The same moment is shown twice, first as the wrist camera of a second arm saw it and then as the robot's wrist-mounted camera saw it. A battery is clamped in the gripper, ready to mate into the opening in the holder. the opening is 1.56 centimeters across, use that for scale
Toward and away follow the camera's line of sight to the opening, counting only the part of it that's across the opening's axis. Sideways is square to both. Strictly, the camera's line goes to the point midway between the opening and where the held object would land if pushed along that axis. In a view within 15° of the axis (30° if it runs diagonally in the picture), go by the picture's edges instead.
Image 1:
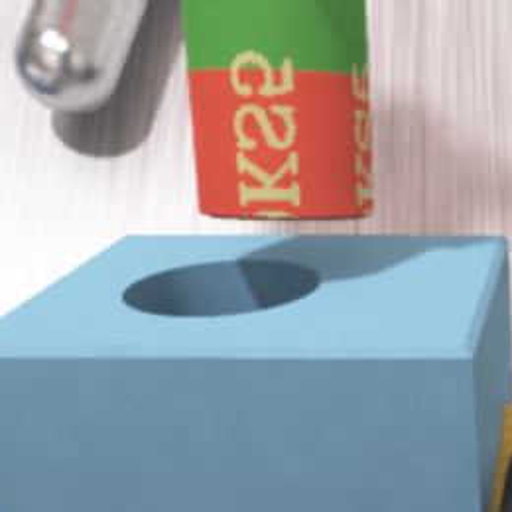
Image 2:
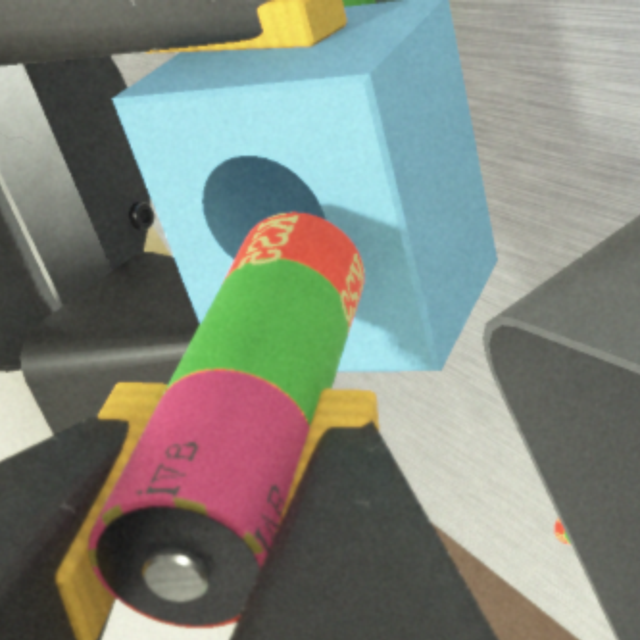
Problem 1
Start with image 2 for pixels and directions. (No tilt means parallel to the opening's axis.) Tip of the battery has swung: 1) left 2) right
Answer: 1
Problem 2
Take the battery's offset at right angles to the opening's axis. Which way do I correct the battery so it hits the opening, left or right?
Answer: left
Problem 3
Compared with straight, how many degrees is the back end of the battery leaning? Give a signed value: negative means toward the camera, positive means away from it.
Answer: -8°
